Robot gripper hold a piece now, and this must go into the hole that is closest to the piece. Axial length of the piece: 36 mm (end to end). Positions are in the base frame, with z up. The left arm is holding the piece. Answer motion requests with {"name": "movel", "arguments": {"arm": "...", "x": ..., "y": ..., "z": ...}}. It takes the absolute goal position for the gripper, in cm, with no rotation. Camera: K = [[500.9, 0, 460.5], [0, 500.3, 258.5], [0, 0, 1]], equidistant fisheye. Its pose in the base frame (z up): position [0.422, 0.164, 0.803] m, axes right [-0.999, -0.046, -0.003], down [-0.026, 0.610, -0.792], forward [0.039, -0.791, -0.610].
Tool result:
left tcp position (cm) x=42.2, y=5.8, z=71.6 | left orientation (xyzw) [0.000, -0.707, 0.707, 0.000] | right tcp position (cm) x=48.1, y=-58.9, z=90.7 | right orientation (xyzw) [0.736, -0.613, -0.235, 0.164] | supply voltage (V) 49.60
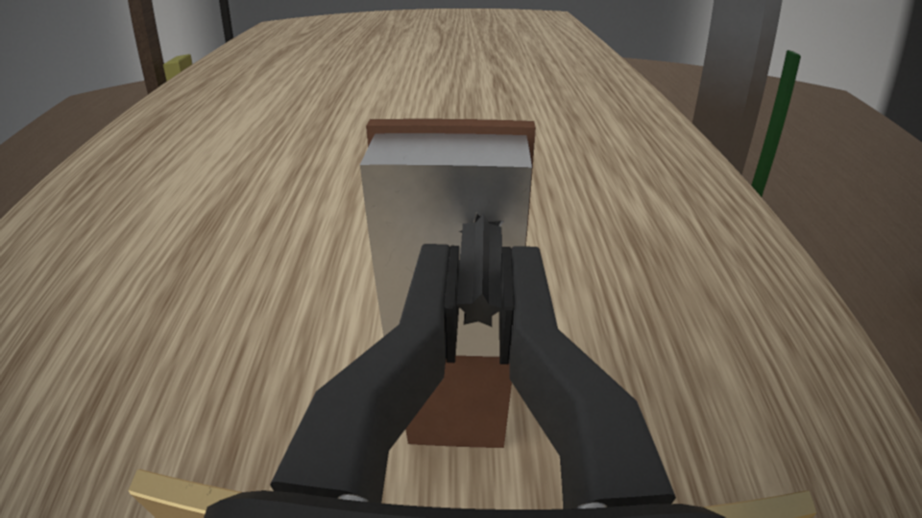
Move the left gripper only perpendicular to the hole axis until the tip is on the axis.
{"name": "movel", "arguments": {"arm": "left", "x": 42.1, "y": 5.8, "z": 71.5}}
